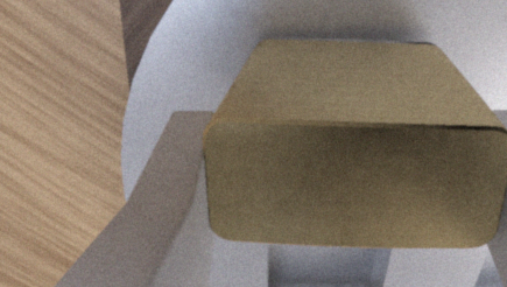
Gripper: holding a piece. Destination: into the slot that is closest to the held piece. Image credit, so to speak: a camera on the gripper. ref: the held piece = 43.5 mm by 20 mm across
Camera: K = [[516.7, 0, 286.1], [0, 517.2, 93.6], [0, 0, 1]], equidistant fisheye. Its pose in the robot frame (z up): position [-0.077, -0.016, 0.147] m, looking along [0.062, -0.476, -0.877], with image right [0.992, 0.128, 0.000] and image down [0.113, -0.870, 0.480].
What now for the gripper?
Tilt the piece's back end 2 degrees to the right and 11 degrees away from the viewer, pivoting on its leading end. Shift the piece 2 mm away from the viewer. Then slide it straight in.

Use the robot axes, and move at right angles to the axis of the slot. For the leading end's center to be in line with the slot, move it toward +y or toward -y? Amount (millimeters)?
2 mm -y

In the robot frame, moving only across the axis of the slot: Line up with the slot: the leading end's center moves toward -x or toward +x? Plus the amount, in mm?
1 mm +x

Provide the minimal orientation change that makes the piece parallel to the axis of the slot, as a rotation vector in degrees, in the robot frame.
[10, 6, 0]

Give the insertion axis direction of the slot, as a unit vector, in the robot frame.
[0.00, 0.00, -1.00]

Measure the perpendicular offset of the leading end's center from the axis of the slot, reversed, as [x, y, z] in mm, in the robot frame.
[0.8, -1.5, 0.0]

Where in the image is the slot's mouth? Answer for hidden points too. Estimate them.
(348, 79)

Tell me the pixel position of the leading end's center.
(348, 84)

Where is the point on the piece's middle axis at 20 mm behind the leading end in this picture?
(351, 115)

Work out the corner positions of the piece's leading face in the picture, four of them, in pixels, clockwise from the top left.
(255, 40), (443, 47), (435, 125), (256, 119)

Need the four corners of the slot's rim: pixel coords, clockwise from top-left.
(256, 36), (443, 43), (430, 117), (256, 114)

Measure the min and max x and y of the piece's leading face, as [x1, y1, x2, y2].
[255, 40, 443, 125]

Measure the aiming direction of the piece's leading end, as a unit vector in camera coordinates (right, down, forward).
[0.08, -0.31, 0.95]

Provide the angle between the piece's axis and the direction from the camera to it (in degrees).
17

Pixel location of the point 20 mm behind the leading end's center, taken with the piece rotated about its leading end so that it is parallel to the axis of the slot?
(359, 131)

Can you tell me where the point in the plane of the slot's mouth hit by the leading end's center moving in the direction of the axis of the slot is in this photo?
(346, 73)

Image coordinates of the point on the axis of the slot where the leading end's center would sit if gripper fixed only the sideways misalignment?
(351, 90)

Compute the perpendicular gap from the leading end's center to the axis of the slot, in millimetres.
2
